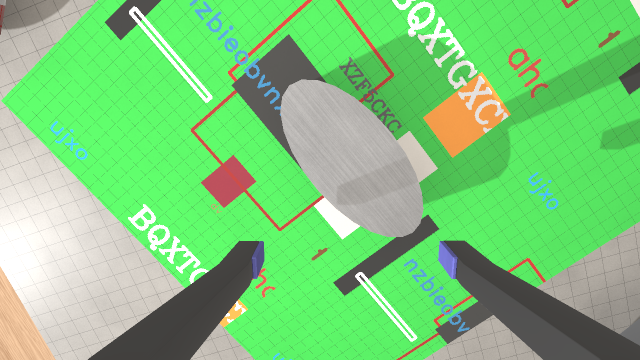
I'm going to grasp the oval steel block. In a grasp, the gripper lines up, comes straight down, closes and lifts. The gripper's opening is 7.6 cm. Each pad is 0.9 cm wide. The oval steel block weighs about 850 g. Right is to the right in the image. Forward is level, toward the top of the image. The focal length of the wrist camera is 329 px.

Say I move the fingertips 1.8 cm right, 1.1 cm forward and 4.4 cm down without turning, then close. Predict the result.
It slips out of the fingers as they lift.

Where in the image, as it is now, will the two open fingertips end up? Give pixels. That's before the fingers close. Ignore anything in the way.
[310, 198] and [446, 197]

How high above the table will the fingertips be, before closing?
1.4 cm

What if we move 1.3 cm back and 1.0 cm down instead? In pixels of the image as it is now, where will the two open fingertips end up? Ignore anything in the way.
[269, 265] and [429, 265]

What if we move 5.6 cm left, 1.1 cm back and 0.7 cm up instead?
[132, 279] and [309, 279]

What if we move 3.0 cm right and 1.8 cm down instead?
[332, 235] and [488, 234]
